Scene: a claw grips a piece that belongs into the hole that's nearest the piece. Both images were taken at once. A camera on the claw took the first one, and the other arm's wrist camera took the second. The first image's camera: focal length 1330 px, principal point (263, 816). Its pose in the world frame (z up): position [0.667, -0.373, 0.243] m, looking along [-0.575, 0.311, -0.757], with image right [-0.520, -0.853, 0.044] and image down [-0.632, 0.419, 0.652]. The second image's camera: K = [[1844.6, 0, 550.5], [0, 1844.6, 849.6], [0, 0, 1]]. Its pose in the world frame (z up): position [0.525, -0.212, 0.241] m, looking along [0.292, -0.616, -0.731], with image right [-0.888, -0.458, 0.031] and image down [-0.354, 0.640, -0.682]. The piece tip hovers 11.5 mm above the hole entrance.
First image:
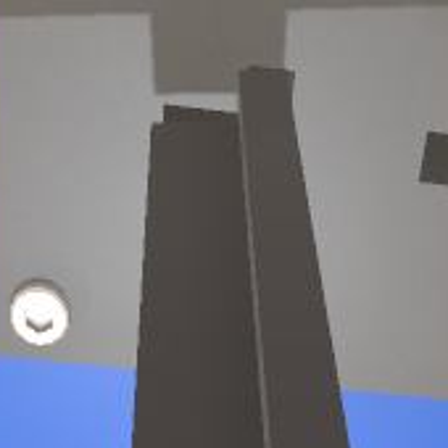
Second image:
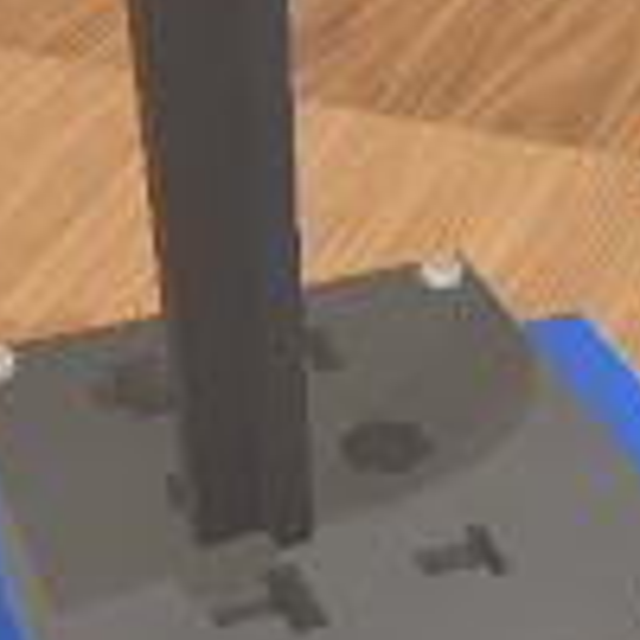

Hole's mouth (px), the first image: (225, 133)
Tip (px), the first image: (218, 143)
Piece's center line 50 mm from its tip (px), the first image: (230, 392)
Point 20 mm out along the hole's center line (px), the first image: (230, 190)
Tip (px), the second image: (242, 524)
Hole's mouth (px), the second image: (263, 606)
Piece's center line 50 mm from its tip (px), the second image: (209, 136)
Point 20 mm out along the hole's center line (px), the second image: (249, 472)
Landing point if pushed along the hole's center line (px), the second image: (250, 599)
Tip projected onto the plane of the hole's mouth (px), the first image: (216, 112)
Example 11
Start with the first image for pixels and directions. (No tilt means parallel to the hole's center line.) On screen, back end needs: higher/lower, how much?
Higher, 4°
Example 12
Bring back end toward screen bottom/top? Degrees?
Toward screen top, 4°
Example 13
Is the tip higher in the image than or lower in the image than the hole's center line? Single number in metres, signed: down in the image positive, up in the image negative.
-0.0019
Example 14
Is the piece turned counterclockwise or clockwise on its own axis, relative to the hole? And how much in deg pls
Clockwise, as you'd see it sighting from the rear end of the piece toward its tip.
Counterclockwise, 7°
